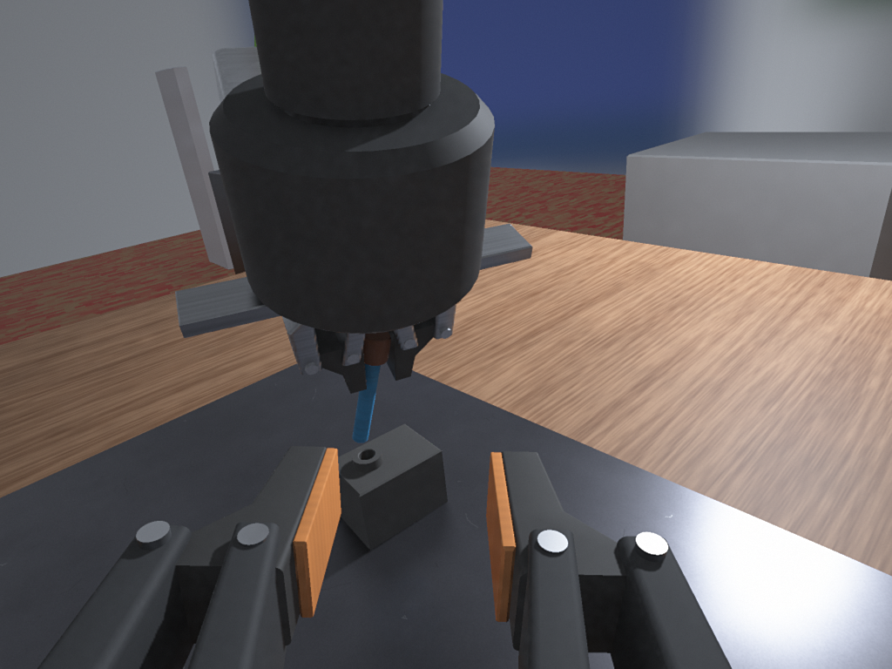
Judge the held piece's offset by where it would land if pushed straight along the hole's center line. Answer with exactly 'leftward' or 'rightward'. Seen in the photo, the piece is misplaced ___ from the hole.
leftward
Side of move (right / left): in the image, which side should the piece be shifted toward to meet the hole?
Right
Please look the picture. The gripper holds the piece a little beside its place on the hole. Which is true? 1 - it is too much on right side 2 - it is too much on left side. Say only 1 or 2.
2
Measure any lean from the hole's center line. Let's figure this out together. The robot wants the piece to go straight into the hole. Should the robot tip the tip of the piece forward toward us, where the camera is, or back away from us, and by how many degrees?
Forward toward us, 13 degrees.
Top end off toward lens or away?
toward
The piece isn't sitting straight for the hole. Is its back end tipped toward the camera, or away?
Toward
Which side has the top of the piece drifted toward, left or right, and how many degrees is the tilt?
Right, 14°
